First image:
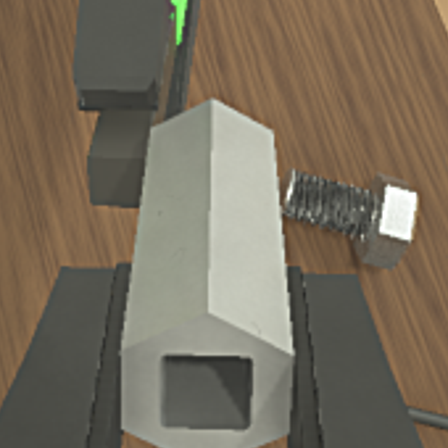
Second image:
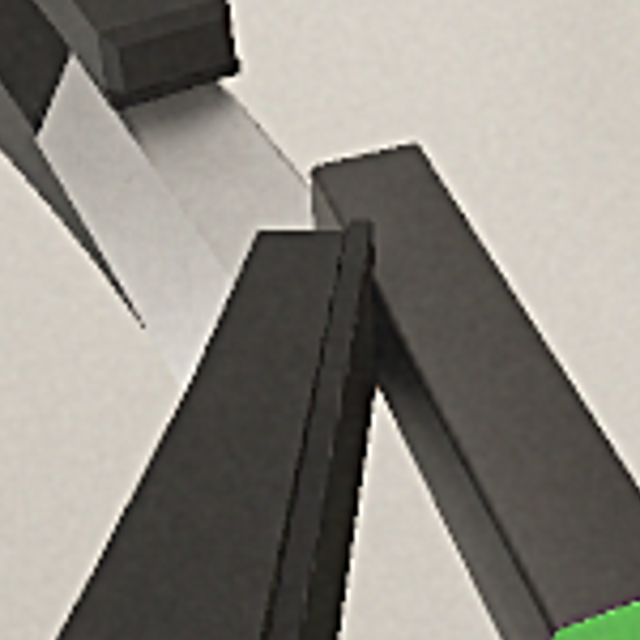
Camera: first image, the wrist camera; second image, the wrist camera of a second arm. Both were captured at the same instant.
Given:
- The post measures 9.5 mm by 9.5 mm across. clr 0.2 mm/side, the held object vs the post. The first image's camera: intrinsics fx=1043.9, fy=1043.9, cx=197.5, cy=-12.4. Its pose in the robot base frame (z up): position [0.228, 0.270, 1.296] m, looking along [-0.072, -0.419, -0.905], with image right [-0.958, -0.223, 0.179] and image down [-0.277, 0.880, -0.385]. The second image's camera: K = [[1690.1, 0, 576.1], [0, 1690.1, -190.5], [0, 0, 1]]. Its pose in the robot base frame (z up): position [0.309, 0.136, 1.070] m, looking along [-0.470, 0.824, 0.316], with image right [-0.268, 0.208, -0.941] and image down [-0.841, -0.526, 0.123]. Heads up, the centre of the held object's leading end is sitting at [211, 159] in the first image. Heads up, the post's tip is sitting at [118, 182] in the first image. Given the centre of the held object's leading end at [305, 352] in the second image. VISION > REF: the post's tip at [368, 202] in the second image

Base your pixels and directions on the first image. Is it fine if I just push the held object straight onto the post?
Not yet. Swing the held object's back end 7.4° away from the camera, pivoting on its leading end. Shift the held object 13.5 mm left and 8.1 mm away from the camera. Then push it straight on.

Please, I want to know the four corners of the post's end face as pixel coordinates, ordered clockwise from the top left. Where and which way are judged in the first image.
[85, 157], [147, 158], [150, 207], [90, 205]

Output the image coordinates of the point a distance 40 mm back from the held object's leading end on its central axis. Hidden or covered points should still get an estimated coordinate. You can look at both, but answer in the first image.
[207, 336]

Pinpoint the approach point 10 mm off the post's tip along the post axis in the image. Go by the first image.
[109, 225]

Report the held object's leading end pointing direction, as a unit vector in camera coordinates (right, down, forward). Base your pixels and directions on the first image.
[0.02, -0.35, 0.94]

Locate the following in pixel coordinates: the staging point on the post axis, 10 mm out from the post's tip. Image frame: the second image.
[333, 141]

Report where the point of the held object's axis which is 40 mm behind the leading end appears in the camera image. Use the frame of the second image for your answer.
[158, 147]

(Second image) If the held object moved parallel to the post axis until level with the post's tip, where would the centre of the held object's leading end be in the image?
[309, 362]

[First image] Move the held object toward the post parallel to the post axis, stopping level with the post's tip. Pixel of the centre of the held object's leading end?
[211, 154]

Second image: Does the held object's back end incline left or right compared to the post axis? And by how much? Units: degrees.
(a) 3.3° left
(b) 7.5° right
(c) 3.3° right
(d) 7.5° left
d
